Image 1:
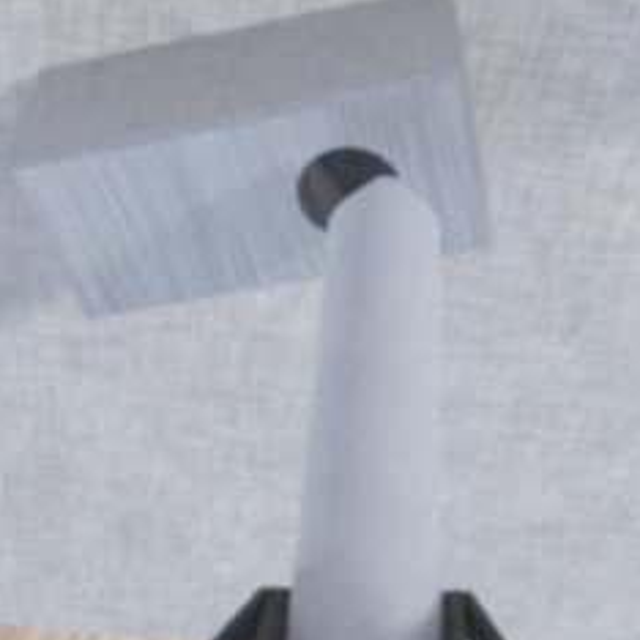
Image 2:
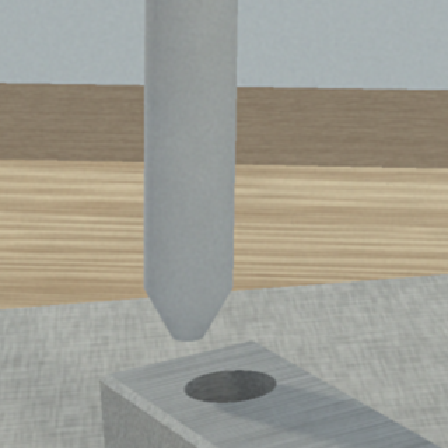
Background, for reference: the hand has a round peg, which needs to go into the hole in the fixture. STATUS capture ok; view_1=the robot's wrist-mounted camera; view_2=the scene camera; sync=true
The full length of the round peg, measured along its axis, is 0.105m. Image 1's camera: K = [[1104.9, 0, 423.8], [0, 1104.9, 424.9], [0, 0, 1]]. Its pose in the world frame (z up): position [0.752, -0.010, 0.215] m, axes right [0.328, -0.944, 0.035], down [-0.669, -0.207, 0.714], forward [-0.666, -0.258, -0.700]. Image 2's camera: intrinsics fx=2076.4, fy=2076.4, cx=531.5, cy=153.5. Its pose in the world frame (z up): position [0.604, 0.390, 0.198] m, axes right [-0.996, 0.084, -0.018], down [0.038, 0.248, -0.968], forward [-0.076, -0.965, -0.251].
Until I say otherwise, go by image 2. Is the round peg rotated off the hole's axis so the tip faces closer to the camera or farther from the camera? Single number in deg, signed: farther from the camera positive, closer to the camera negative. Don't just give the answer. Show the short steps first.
If it were straight, the round peg would be seen about 71° from end-on
It's seen about 69° from end-on
Its back end leans 71 - 69 = 2° closer to the camera, so its tip points farther from the camera
So: 2
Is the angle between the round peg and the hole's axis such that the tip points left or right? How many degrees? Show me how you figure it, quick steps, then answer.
Tip at (187, 336)
50 mm back along its center line: (190, 115)
If it were straight, that would be at (173, 114)
The difference has a component of 16.2 px right
At about 4.75 px/mm, that's 16.2 / 4.75 = 3.4 mm
Its back end leans asin(3.4 / 50) = 4° that way, so its tip points left
So: 4° left
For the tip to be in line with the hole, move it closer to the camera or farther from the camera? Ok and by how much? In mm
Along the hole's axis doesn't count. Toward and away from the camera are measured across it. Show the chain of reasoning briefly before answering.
Image 2: tip at (187, 336), hole at (230, 386)
Image 1: tip at (386, 192), hole at (349, 193)
Let g be the gap along the axis, d the offset away from image 2's camera, and s the offset to the right in image 2
s ≈ -8.6 mm
In image 2 it looks 11.6 mm out along the axis: 0.94 g + 0.35 d = 11.6
In image 1 it looks 6.7 mm across the axis (right is positive): 0.98 d - 0.18 s = 6.7
Solving: g = 10.4 mm, d = 5.3 mm
So: 5.3 mm closer
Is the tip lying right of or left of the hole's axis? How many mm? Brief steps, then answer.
Tip at (187, 336), hole at (230, 386)
Gap along the axis ≈ 10.5 mm
Pushed straight in, it lands at (190, 380)
Its miss has a component of 39.5 px left
Scale that way ≈ 4.61 px/mm
Offset = 39.5 / 4.61 = 8.6 mm
So: 8.6 mm left
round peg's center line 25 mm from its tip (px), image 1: (381, 286)
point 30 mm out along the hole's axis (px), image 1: (347, 292)
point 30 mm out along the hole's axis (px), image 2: (222, 255)
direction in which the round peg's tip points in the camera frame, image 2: [-0.05, 0.96, 0.26]
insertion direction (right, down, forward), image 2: [0.02, 0.97, 0.25]
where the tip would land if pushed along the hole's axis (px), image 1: (386, 160)
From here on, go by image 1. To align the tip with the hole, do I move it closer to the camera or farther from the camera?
farther
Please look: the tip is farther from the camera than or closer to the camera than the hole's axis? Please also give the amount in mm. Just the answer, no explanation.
7.3 mm closer
